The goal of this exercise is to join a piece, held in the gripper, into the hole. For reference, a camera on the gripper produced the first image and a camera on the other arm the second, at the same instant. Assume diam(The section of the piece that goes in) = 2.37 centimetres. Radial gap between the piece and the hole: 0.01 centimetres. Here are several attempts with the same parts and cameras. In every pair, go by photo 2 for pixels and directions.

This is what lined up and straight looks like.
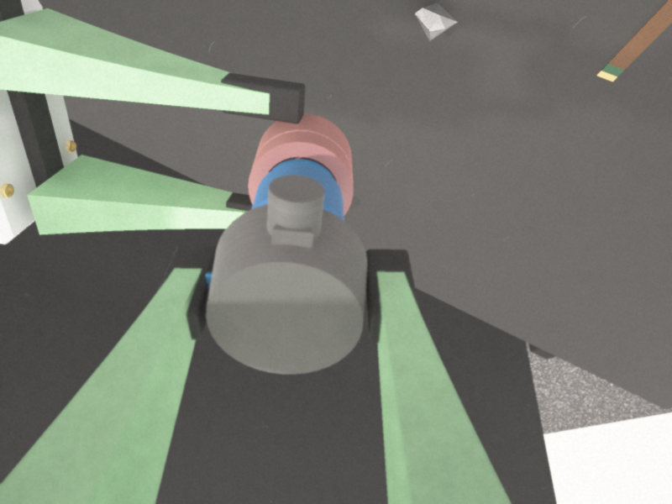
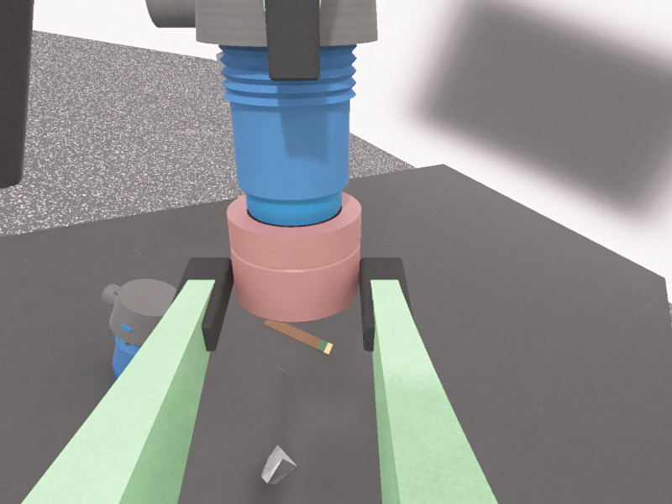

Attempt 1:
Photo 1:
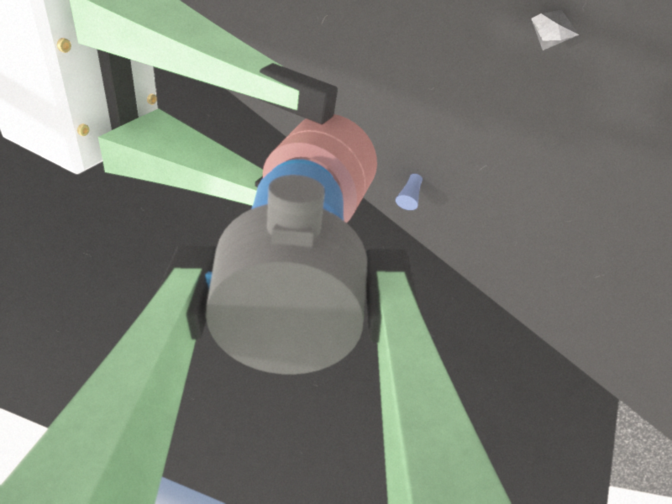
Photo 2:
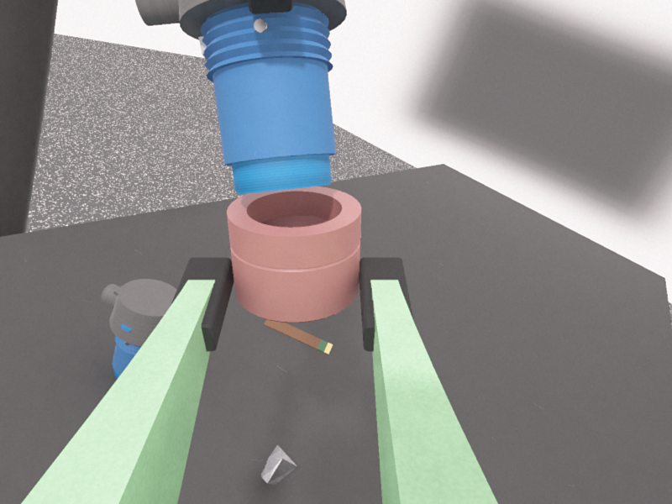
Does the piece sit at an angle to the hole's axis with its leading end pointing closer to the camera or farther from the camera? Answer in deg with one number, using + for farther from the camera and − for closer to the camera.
-20

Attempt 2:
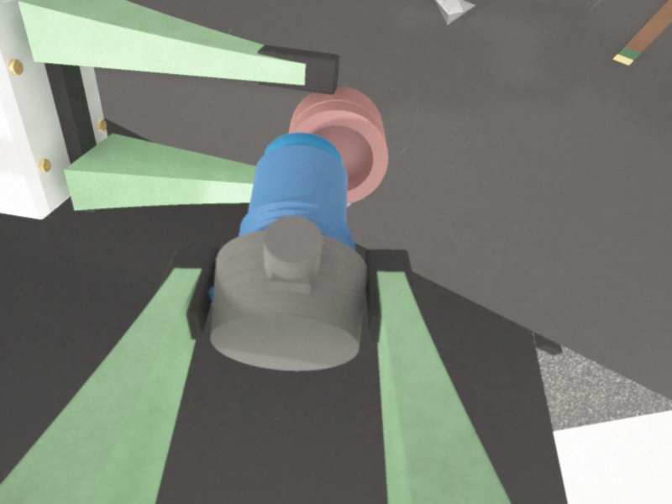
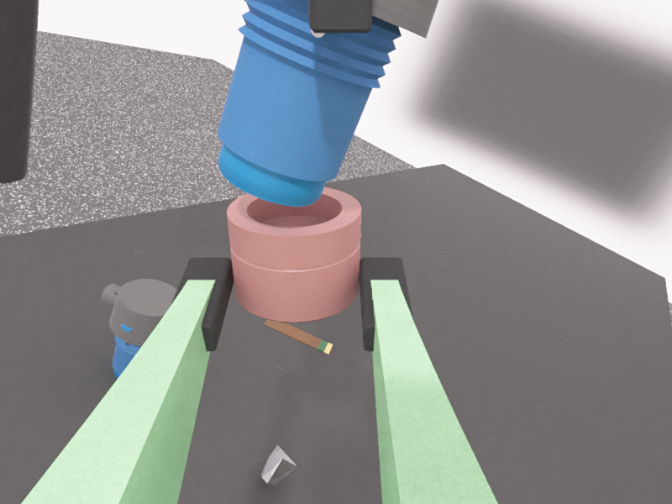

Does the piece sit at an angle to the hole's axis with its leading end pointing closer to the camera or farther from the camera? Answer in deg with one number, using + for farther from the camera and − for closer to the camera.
3

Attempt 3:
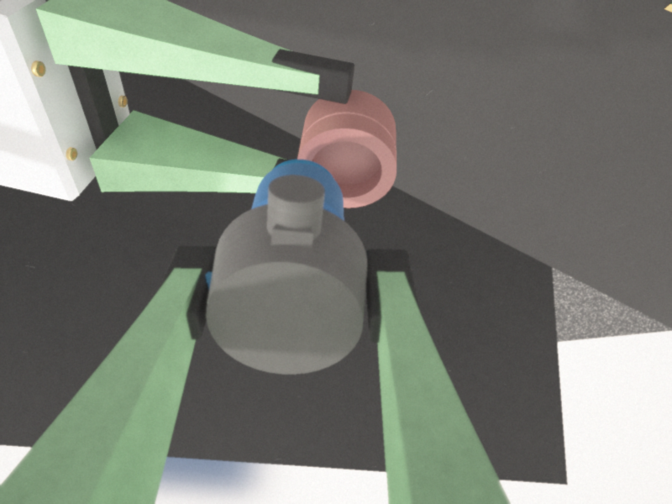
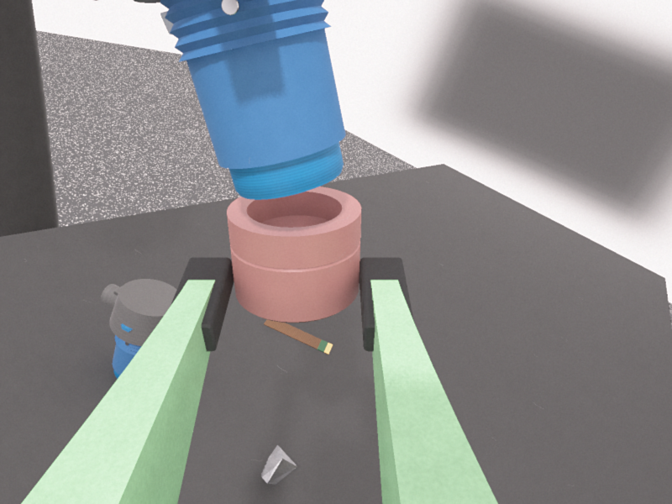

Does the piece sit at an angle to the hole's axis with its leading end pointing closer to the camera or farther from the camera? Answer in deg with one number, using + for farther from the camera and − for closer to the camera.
-4
